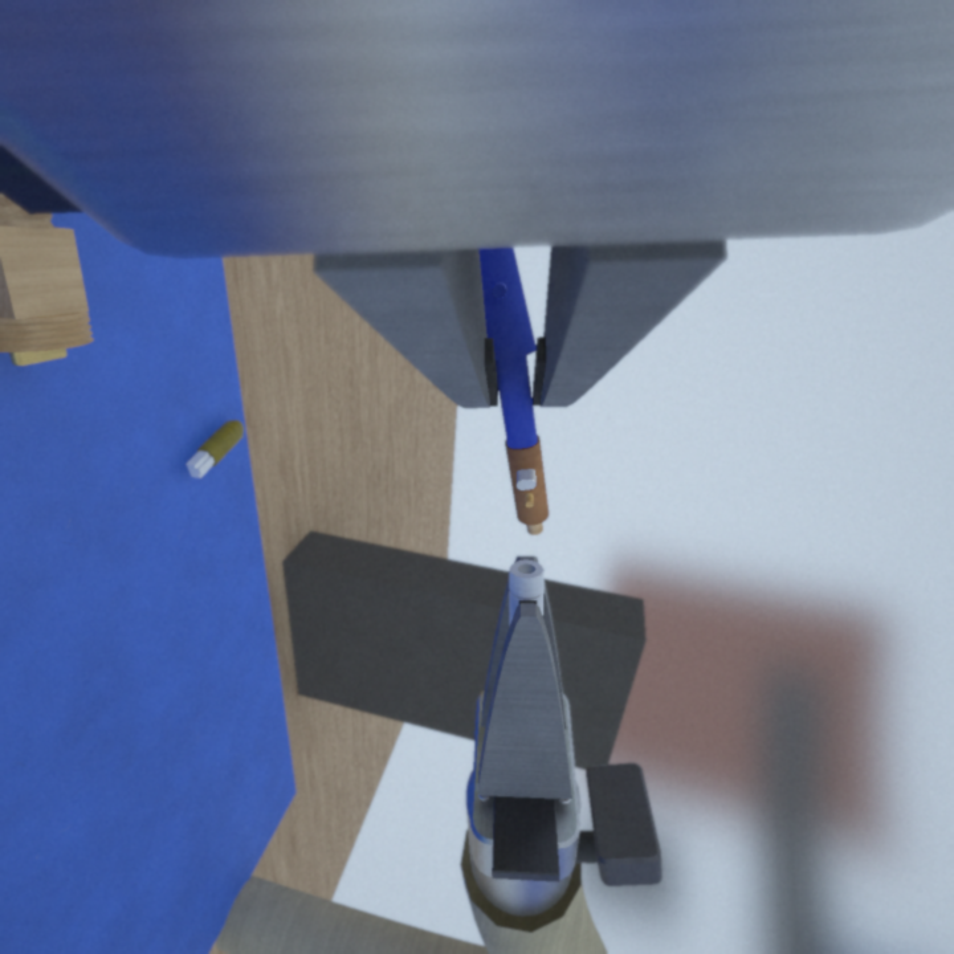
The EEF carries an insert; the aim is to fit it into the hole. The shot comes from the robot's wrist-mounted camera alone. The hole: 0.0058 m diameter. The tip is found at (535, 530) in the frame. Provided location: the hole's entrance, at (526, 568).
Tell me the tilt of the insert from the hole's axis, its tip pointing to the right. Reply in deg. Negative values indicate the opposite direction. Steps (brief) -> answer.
Tip at (535, 530)
50 mm back along its center line: (513, 382)
If it were straight, that would be at (538, 369)
The difference has a component of 24.3 px to the left
At about 3.79 px/mm, that's 24.3 / 3.79 = 6.4 mm
Its back end leans asin(6.4 / 50) = 7° that way, so its tip points to the right
Answer: 7

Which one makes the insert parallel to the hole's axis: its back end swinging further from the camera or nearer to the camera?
further

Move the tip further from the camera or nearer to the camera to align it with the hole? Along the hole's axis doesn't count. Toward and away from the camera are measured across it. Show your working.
Tip at (535, 530), hole at (526, 568)
Gap along the axis ≈ 15.9 mm
Pushed straight in, it lands at (534, 573)
Its miss has a component of 4.5 px nearer to the camera
Scale that way ≈ 1.74 px/mm
Offset = 4.5 / 1.74 = 2.6 mm
Answer: further

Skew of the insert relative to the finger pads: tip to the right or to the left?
right

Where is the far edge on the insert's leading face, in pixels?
(535, 525)

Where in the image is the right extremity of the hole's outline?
(535, 569)

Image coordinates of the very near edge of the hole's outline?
(526, 573)

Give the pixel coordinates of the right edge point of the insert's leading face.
(543, 529)

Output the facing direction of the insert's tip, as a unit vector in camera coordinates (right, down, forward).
[0.17, 0.82, 0.55]

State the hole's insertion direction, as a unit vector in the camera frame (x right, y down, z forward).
[0.02, 0.91, 0.41]
